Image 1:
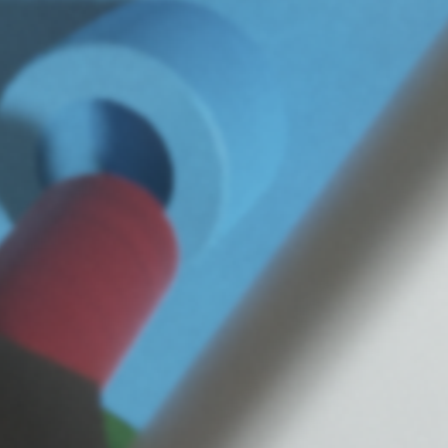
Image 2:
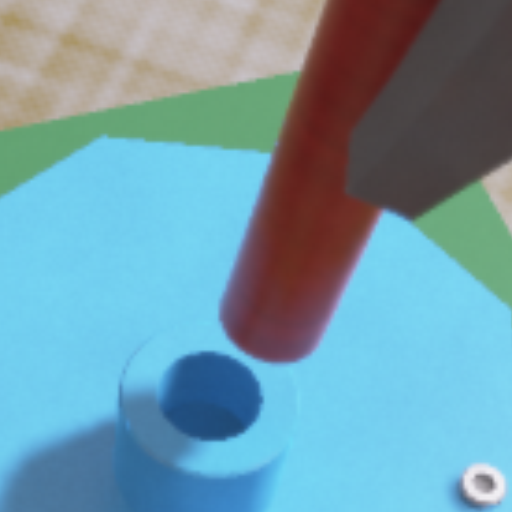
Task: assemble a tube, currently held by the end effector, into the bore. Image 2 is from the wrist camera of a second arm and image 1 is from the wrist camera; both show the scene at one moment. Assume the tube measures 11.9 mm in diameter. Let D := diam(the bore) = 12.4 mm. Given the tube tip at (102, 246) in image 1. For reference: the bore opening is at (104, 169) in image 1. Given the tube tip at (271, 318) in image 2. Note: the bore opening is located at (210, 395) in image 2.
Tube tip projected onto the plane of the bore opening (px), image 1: (167, 188)
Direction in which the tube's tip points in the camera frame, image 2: [-0.20, 0.48, 0.86]
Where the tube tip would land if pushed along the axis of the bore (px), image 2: (255, 386)
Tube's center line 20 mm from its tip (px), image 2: (320, 199)
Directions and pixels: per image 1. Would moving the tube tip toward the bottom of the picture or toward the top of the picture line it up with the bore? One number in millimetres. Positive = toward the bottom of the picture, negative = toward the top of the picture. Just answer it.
-1.0
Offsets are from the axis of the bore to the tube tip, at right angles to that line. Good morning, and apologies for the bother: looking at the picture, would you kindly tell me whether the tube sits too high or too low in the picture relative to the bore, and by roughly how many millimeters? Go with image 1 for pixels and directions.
Too low, by 1.0 mm
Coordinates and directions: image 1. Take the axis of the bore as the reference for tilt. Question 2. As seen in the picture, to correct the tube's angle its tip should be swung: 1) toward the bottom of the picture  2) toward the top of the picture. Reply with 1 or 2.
1
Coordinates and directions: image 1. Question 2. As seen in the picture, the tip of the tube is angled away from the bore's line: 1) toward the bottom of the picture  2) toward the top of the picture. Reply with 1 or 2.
2
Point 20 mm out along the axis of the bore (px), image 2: (229, 291)
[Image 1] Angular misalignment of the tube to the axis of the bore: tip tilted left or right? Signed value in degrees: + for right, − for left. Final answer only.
-4.7
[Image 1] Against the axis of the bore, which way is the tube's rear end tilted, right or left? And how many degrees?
4.7° right
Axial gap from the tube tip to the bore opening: 13.7 mm
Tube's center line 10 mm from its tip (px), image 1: (58, 304)
